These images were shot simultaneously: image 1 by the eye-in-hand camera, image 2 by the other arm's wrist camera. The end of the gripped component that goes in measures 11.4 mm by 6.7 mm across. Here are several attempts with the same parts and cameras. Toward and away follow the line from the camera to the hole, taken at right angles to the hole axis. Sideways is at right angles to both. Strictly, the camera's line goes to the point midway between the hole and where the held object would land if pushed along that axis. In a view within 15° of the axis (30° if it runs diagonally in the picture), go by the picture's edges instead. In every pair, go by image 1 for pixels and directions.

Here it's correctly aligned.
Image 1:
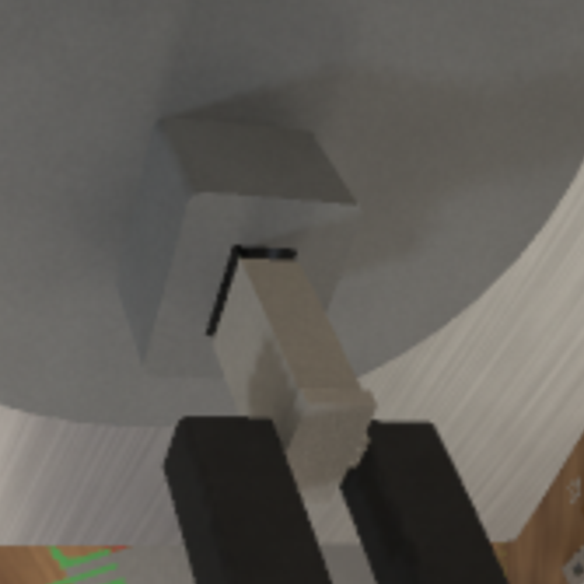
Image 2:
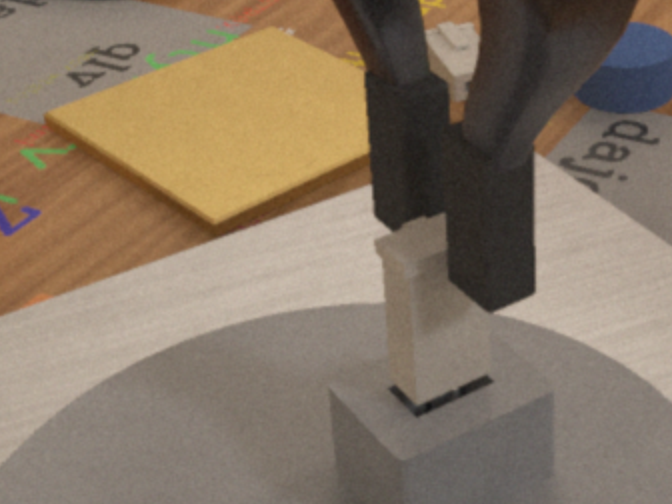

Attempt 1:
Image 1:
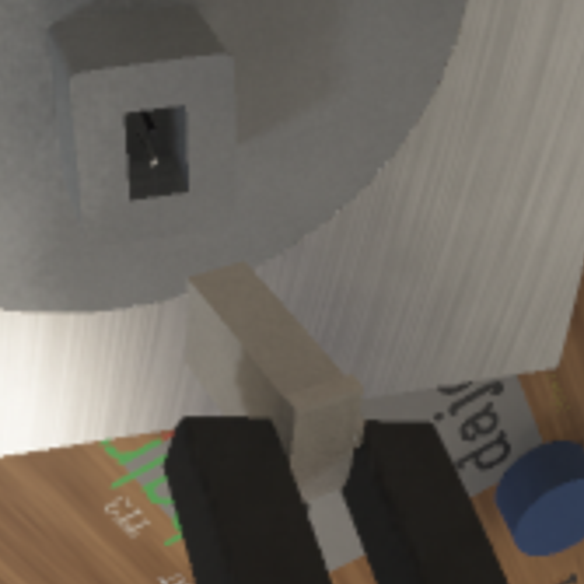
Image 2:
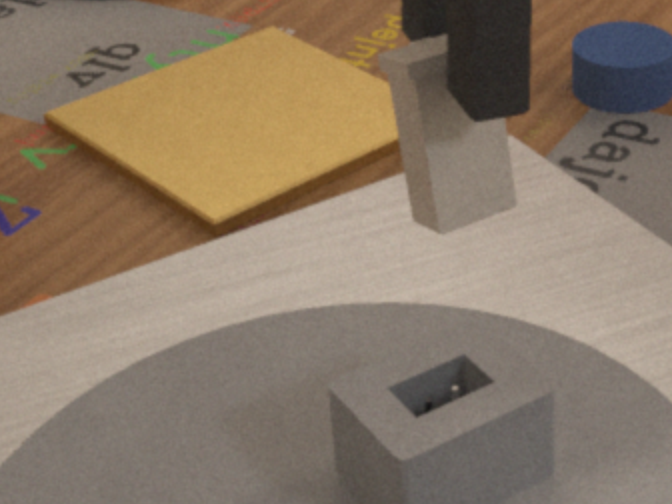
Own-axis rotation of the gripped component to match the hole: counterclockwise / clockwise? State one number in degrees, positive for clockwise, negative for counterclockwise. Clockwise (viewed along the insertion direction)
-1

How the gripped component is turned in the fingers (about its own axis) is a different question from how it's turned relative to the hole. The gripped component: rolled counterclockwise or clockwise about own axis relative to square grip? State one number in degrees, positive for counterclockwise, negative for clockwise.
+13
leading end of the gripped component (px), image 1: (213, 311)

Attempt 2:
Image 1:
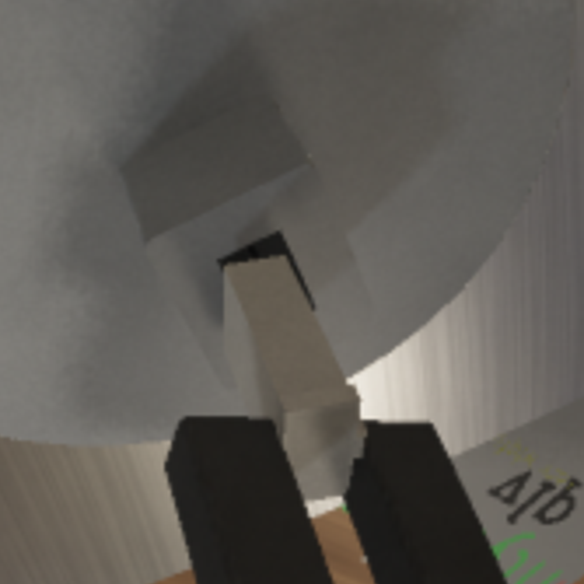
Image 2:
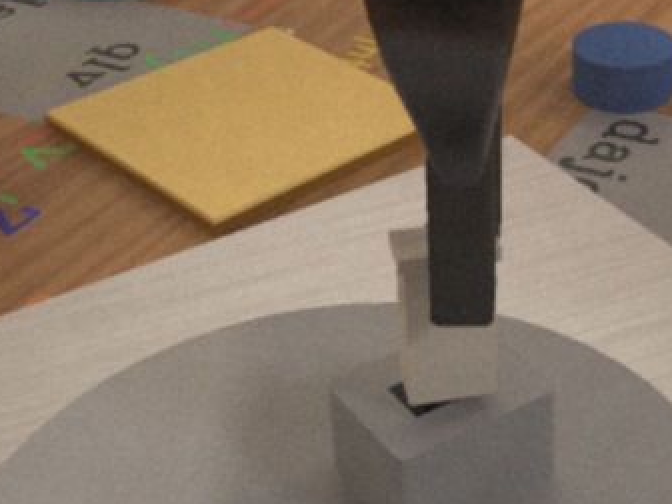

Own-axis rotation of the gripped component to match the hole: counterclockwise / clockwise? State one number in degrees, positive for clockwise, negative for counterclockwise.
-21

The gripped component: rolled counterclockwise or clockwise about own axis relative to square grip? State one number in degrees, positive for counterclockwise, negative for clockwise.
+15
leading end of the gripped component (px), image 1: (252, 301)

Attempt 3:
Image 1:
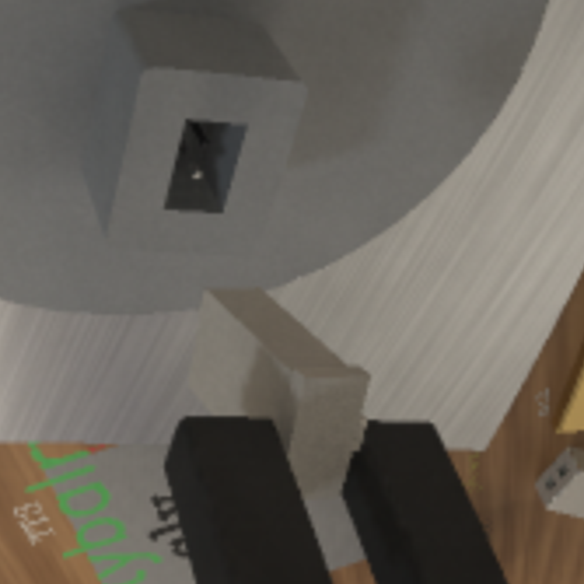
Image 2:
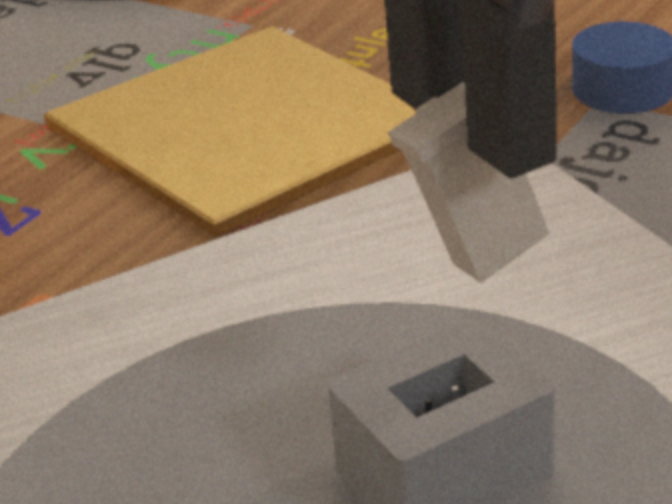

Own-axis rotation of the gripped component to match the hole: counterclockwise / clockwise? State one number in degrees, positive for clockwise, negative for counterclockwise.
0

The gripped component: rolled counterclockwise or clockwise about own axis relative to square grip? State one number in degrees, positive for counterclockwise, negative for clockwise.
+1
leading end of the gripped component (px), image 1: (222, 336)

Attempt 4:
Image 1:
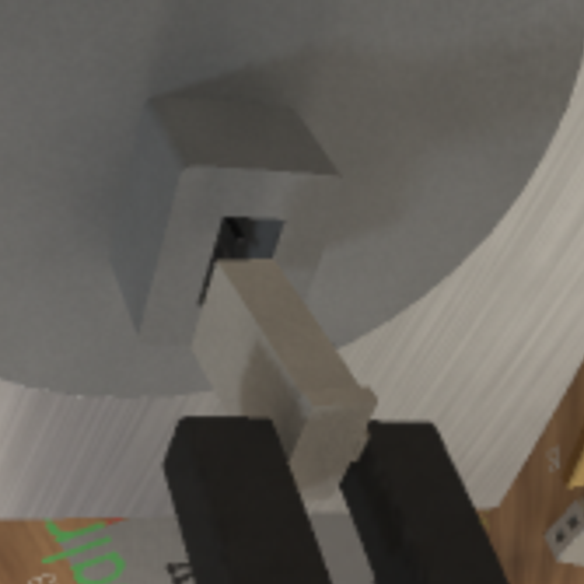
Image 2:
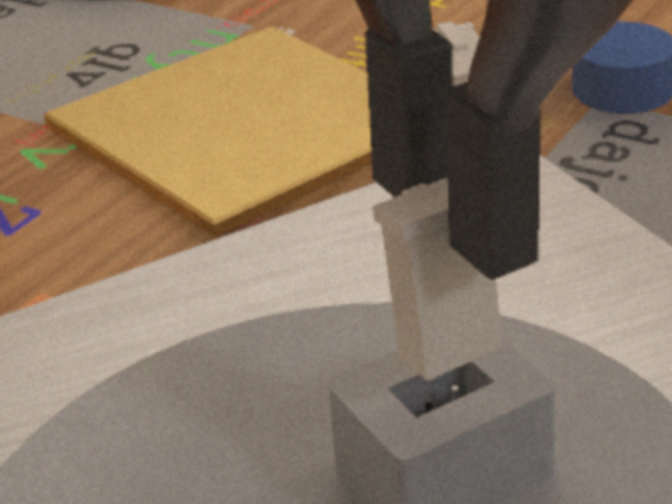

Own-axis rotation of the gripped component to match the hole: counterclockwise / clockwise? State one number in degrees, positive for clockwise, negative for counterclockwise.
0

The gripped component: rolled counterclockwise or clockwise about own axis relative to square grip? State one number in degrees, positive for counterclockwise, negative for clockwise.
0
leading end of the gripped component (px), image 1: (230, 302)

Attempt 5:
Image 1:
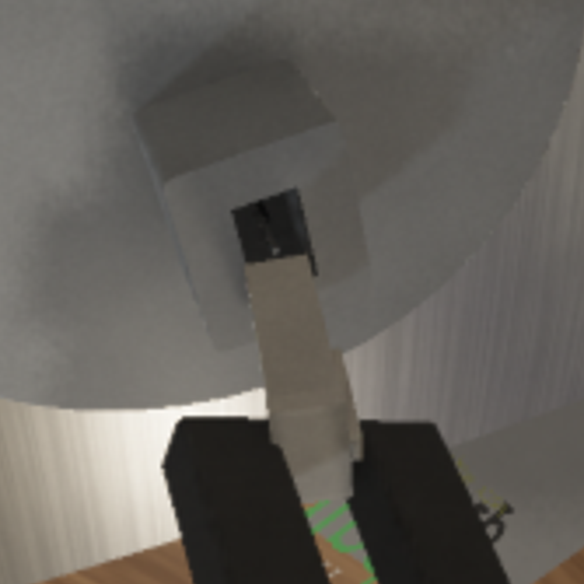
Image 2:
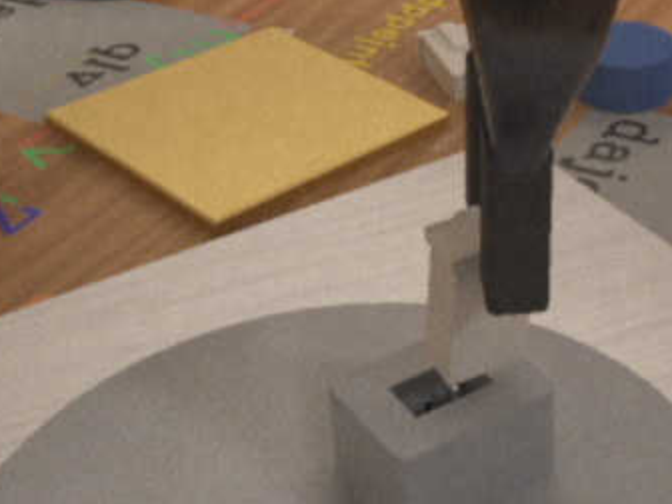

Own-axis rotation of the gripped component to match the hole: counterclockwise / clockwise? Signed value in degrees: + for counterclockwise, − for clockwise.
+4

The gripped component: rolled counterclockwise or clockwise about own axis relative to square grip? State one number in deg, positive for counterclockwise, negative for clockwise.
+24
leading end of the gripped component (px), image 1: (281, 300)
